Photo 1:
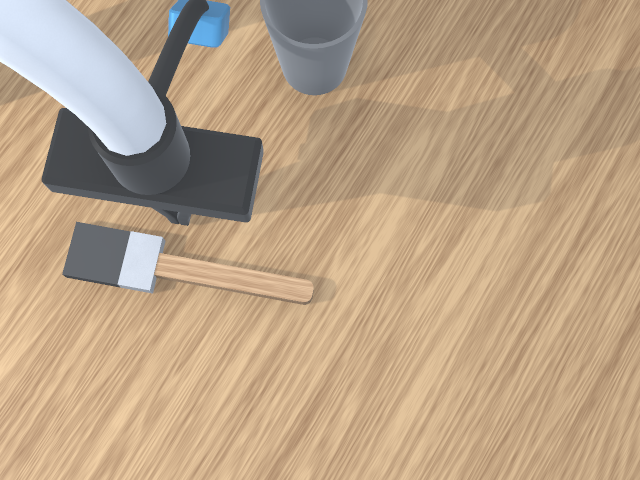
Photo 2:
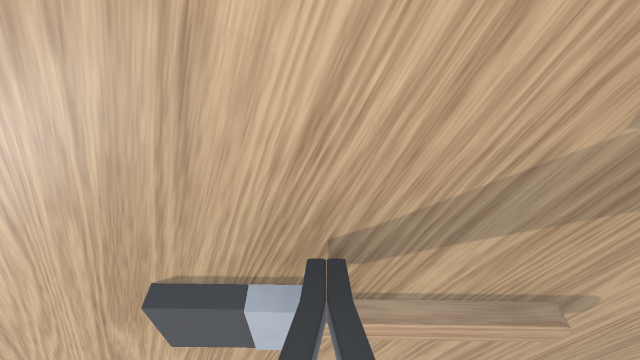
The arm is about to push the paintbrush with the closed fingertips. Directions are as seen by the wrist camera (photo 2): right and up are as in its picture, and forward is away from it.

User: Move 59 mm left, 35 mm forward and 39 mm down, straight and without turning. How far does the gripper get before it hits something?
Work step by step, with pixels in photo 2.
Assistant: Path of the gripper's tip: (326, 271) to (208, 328)
Height above the table: 6 mm to 8 mm
After 21 mm, a finger hits the paintbrush at (273, 312).
Answer: About 21 mm

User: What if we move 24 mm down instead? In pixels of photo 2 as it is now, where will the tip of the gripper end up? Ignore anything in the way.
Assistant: (326, 330)
